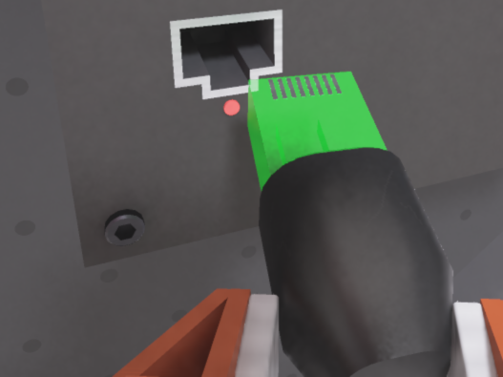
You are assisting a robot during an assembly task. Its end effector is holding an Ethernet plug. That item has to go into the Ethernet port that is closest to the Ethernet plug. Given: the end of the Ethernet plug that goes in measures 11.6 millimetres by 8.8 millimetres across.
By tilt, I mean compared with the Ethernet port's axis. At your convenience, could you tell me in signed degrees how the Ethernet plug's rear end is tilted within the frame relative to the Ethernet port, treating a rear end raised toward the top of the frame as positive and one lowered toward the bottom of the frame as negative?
-10°
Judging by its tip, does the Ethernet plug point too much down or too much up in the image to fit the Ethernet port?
up
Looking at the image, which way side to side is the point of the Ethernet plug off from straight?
Right
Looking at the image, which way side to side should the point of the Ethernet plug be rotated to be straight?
Left
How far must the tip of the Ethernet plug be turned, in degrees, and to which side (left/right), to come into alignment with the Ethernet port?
7 degrees, left
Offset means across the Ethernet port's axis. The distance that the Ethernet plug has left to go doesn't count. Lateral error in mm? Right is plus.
5.2 mm
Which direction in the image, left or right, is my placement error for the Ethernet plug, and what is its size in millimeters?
Right, 5.2 mm
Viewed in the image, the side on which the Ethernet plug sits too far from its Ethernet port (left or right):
Right
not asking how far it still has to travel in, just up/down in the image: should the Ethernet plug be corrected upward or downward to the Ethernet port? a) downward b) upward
b
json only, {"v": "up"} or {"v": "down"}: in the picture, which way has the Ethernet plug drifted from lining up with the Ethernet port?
{"v": "down"}
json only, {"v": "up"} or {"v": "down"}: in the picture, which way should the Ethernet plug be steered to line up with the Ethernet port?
{"v": "up"}
